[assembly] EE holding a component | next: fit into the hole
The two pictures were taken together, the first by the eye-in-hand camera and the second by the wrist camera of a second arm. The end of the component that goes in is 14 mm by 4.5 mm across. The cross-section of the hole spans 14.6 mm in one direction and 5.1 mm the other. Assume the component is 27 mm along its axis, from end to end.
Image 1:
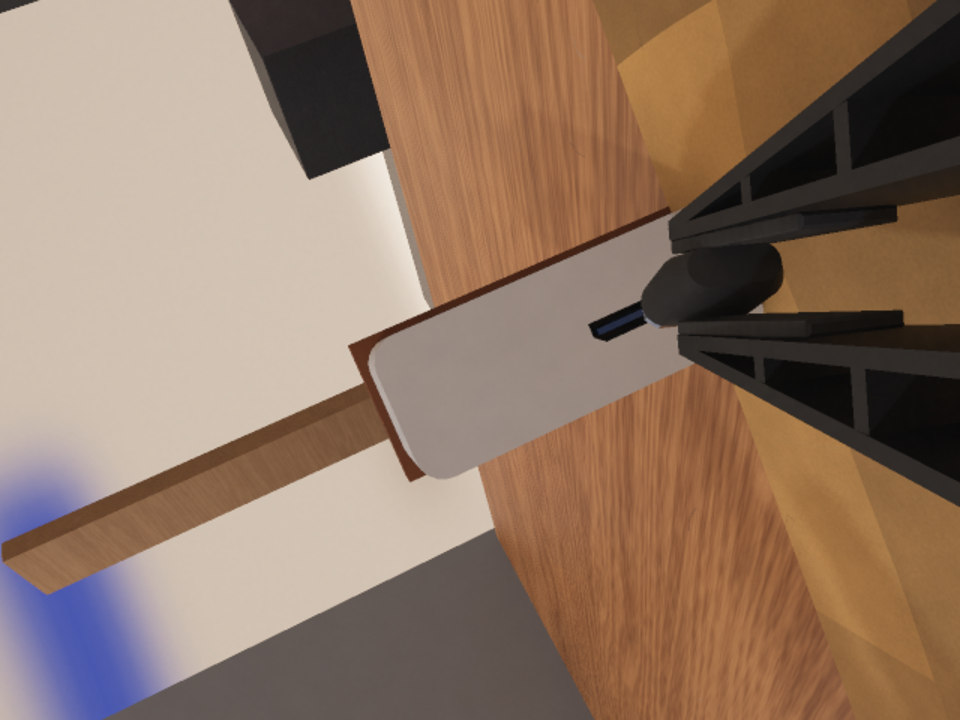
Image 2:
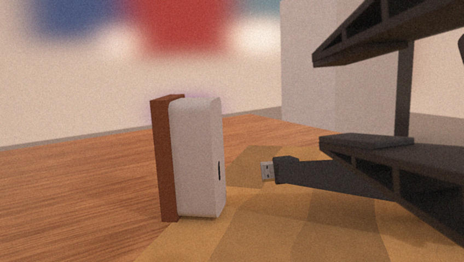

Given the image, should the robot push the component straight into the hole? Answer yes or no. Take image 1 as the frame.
No. Tilt the component's back end 13° toward the bottom of the picture and 6° further from the camera, pivoting on its tip. Turn it 18° anticlockwise, as seen from its back end. Then slide it straight in.
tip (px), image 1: (682,313)
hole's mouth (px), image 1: (622,321)
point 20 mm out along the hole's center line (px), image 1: (659,316)
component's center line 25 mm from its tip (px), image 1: (730,268)
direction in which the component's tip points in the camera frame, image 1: [-0.03, 0.21, 0.98]
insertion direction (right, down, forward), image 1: [-0.18, 0.01, 0.98]
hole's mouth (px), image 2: (219,171)
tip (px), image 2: (261,172)
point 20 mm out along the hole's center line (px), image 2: (246,171)
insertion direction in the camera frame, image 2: [-0.98, 0.00, 0.21]
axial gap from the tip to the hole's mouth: 30.2 mm
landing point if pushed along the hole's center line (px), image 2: (219,171)
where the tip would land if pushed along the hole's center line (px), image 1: (622,322)
